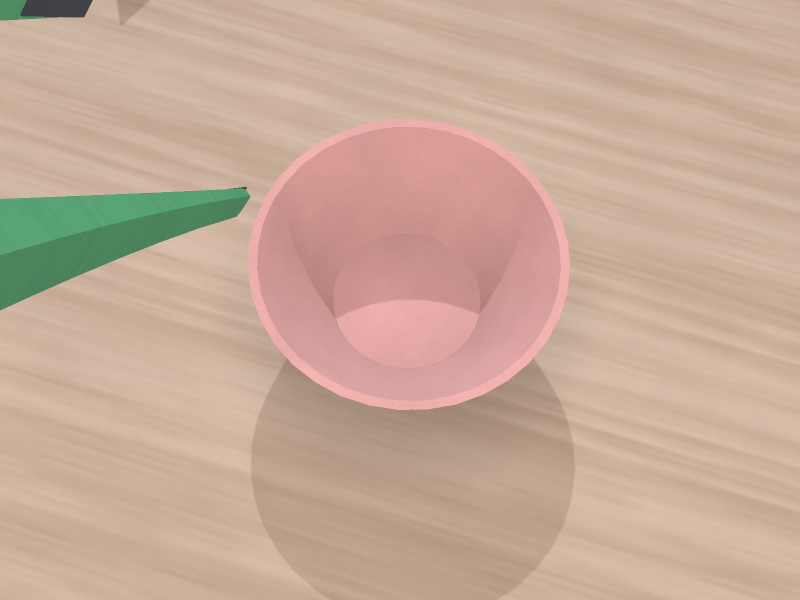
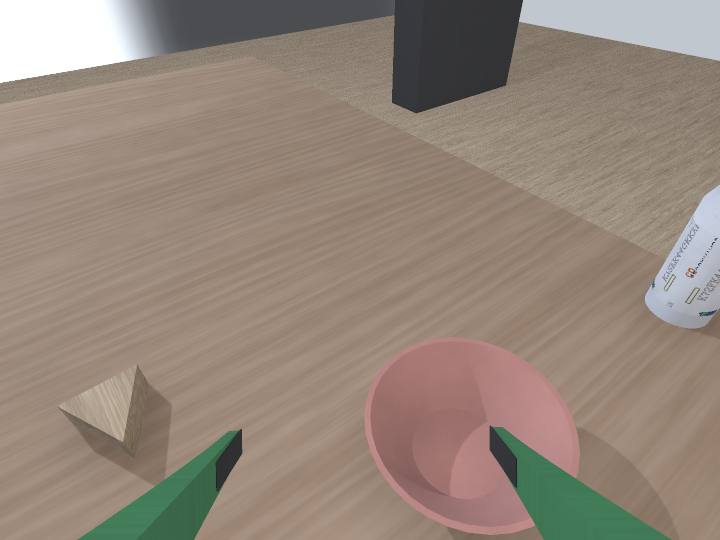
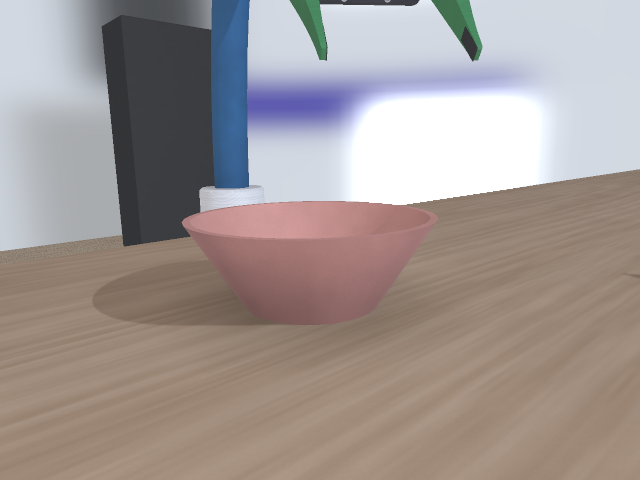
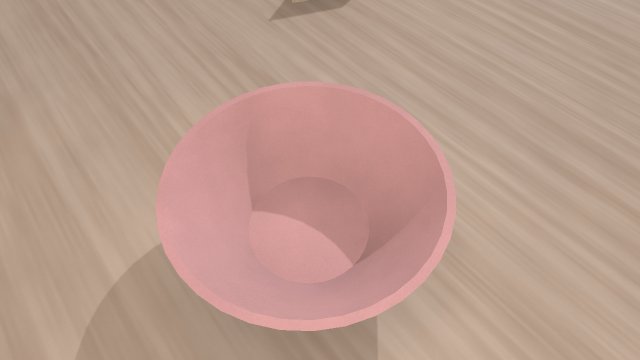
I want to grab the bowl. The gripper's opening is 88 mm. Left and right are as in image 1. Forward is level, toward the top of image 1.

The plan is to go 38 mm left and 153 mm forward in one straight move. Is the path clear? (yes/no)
yes
